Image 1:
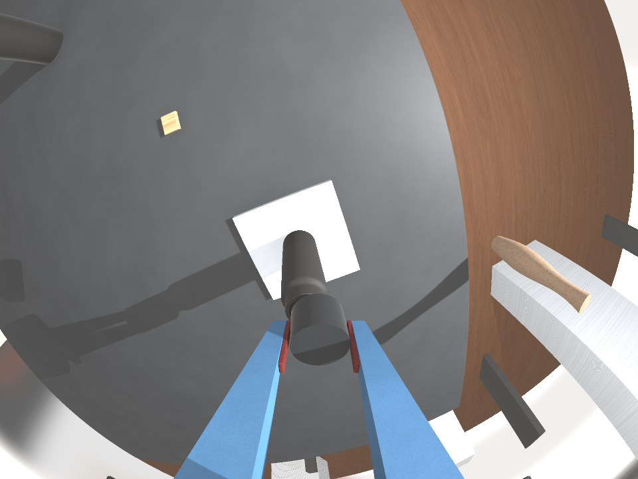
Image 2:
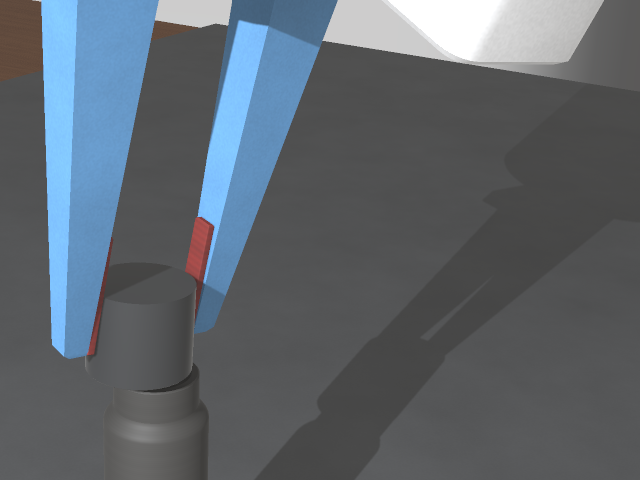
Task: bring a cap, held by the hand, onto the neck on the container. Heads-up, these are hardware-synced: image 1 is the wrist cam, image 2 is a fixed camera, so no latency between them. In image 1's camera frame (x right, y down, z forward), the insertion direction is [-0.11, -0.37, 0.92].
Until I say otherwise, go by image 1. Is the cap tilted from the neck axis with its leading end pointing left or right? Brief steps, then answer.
Leading end at (317,314)
20 mm back along its center line: (319,339)
If it were straight, that would be at (321,339)
The difference has a component of 1.7 px left
At about 2.0 px/mm, that's 1.7 / 2.0 = 0.8 mm
Its tail end leans asin(0.8 / 20) = 2° that way, so its leading end points right
Final answer: right
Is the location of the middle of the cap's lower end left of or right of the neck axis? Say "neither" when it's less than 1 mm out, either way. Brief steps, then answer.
Leading end at (317,314), neck at (306,311)
Gap along the axis ≈ 3.6 mm
Pushed straight on, it lands at (316,310)
Its miss has a component of 9.9 px right
Scale that way ≈ 1.74 px/mm
Offset = 9.9 / 1.74 = 5.7 mm
Final answer: right
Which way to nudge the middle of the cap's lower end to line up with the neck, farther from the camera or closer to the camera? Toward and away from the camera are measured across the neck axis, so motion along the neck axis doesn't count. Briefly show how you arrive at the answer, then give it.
Image 1: leading end at (317,314), neck at (306,311)
Image 2: leading end at (139,366), neck at (156,371)
Let g be the gap along the axis, d the offset away from image 1's camera, and s the offset to the right in image 1
s ≈ 5.7 mm
In image 1 it looks 2.7 mm out along the axis: 0.62 g + 0.78 d - 0.02 s = 2.7
In image 2 it looks 1.7 mm out along the axis: 0.88 g + 0.37 d - 0.31 s = 1.7
Solving: g = 3.6 mm, d = 0.7 mm
Final answer: closer
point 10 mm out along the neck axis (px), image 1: (307,322)
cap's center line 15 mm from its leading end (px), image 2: (140,316)
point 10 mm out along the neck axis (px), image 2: (156,340)
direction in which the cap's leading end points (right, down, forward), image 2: [-0.09, 0.94, 0.34]
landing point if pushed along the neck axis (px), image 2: (139,377)
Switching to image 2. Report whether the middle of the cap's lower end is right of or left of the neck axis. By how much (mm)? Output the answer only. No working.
4.9 mm left
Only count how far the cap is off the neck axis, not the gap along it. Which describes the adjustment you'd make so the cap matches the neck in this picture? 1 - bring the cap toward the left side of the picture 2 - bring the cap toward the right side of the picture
2
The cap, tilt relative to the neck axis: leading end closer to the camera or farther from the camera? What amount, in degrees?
1 degree closer
